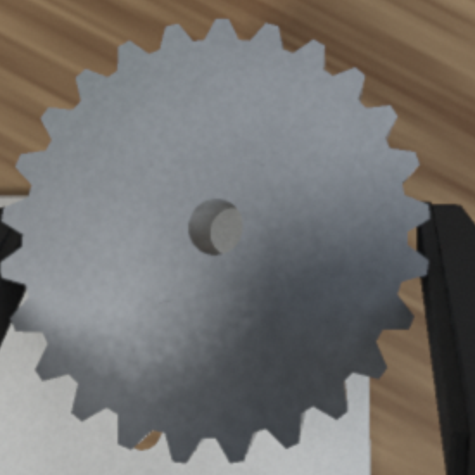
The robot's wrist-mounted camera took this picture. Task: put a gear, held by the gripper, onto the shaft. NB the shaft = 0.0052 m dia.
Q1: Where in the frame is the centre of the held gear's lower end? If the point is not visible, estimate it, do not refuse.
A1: (233, 232)
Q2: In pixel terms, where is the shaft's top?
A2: (143, 430)
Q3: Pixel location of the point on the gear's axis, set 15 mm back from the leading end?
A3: (219, 227)
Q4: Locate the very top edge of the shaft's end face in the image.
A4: (144, 410)
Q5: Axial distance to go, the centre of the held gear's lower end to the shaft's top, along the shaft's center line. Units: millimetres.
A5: Unclear from nearly end-on: about 11 to 27 mm. A look from the side would settle it.
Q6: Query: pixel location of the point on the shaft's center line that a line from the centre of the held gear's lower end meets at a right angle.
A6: (121, 473)
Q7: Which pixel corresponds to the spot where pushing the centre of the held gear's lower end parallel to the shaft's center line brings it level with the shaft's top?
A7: (238, 225)
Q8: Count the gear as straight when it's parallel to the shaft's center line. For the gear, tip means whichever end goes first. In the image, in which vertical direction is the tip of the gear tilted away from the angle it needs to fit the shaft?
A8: Down
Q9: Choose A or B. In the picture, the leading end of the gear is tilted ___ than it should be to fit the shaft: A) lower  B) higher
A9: A
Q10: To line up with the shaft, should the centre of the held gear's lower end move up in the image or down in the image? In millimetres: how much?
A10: down, 27.4 mm
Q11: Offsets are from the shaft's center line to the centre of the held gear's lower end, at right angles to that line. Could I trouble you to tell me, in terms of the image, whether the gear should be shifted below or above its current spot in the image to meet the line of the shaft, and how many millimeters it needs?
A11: Below, 27.4 mm
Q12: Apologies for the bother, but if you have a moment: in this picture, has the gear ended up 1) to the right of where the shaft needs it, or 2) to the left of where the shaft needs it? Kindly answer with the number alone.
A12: 1
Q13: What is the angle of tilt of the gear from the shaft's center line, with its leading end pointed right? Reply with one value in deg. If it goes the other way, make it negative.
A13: 4
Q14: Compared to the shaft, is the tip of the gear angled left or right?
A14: Right.
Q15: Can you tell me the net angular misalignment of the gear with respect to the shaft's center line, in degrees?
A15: 6°
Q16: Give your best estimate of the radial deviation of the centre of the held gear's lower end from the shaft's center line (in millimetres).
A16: 30.1 mm
